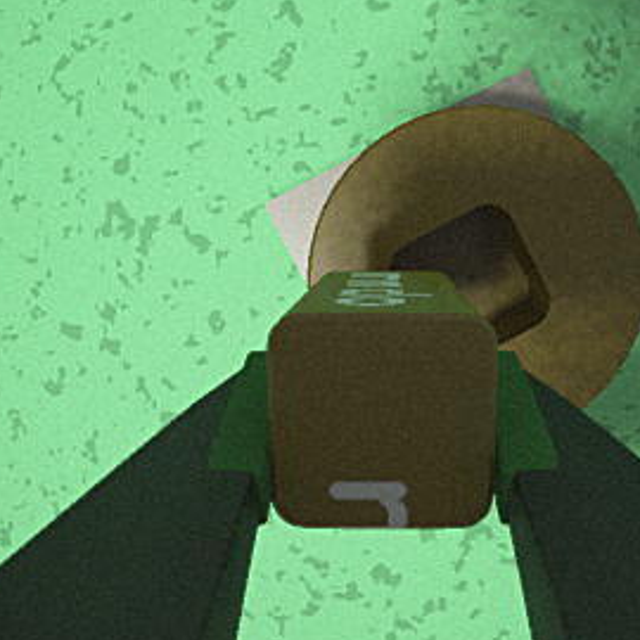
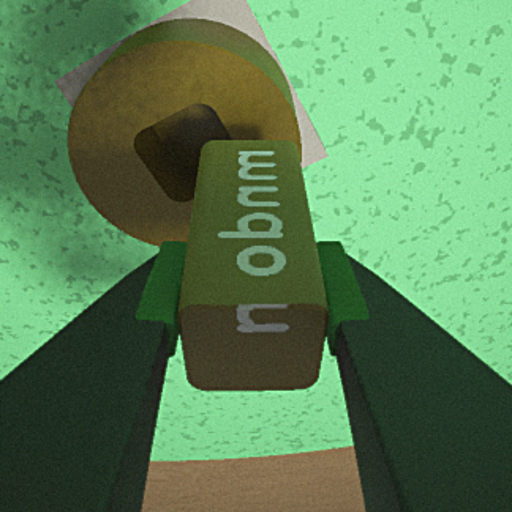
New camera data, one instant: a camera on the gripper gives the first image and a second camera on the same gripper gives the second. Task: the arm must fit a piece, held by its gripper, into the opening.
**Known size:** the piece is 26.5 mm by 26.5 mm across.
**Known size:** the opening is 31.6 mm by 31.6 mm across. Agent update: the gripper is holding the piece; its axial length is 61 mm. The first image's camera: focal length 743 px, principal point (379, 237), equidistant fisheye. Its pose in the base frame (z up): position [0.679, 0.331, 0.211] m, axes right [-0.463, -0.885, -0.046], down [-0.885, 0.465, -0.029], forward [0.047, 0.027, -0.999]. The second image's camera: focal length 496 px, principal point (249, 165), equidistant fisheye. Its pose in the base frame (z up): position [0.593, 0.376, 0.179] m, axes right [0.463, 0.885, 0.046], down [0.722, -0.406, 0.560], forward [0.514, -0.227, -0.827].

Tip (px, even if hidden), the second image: (249, 180)
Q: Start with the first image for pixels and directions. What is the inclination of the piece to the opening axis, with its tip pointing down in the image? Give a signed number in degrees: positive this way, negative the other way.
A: 1
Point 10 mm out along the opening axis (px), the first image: (476, 292)
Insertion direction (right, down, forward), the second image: [0.00, -0.49, 0.87]
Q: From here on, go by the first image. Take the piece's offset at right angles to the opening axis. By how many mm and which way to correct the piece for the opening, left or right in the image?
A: 20.3 mm right
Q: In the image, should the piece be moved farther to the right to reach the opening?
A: Yes
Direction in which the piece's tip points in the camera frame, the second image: [-0.01, -0.51, 0.86]
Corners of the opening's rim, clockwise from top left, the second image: (126, 138), (206, 96), (252, 172), (175, 207)
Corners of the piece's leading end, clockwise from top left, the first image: (319, 274), (449, 274), (447, 400), (320, 399)
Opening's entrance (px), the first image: (471, 286)
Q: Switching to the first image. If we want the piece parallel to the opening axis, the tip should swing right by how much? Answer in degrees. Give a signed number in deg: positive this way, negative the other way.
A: -1
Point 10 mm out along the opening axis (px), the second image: (186, 170)
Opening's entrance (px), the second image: (189, 155)
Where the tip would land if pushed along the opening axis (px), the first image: (383, 315)
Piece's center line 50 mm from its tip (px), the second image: (252, 312)
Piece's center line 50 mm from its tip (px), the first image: (382, 403)
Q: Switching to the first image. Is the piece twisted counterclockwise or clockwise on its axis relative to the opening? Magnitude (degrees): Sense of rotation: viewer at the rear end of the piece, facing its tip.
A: Clockwise, 28°
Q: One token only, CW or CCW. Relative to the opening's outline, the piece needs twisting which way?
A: CCW
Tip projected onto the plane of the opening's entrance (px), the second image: (249, 137)
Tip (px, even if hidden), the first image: (384, 338)
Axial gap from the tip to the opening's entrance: 27.7 mm
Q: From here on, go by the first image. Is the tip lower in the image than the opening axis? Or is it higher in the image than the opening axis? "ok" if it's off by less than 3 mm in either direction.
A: Lower
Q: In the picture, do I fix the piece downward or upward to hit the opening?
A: Fix it upward in the picture.
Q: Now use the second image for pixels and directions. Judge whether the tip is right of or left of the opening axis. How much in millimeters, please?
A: Right, 19.3 mm
